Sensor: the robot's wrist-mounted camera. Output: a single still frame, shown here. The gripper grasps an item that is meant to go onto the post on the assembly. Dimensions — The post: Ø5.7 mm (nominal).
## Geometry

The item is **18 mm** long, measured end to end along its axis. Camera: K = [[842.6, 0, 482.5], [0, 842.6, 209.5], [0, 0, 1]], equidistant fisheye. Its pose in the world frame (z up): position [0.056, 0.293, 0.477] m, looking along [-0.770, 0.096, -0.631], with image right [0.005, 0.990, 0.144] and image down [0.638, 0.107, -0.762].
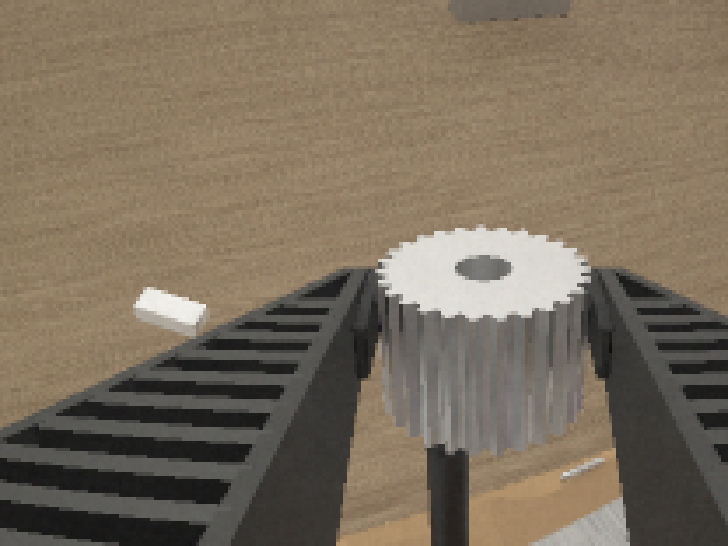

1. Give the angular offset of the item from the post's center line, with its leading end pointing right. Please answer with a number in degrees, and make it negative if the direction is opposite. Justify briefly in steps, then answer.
Leading end at [483, 395]
10 mm back along its center line: [483, 328]
If it were straight, that would be at [483, 328]
The difference has a component of 0.0 px right
At about 8.07 px/mm, that's 0.0 / 8.07 = 0.0 mm
Its tail end leans asin(0.0 / 10) = 0° that way
=> 0
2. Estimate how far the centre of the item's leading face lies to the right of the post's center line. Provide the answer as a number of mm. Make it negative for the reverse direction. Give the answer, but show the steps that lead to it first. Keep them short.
Leading end at [483, 395], post at [446, 442]
Gap along the axis ≈ 7.7 mm
Pushed straight on, it lands at [483, 442]
Its miss has a component of 36.5 px right
Scale that way ≈ 7.46 px/mm
Offset = 36.5 / 7.46 = 4.9 mm
=> 4.9
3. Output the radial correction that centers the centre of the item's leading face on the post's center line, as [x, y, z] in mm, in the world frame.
[0.1, -4.8, -0.7]
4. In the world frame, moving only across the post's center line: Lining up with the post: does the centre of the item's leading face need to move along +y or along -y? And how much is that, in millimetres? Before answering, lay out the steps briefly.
Move right ≈ -4.9 mm, along [-0.02, 0.99, 0.13]
Move to the far side ≈ 0.0 mm, along [-0.95, 0.02, -0.31]
y: -4.9 × 0.99 + 0.0 × 0.02 = -4.9 mm
=> 4.9 mm -y
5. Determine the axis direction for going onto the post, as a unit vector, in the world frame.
[0.31, 0.13, -0.94]
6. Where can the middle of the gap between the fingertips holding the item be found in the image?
[483, 291]
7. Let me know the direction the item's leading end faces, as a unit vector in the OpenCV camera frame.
[0.00, 0.93, 0.37]
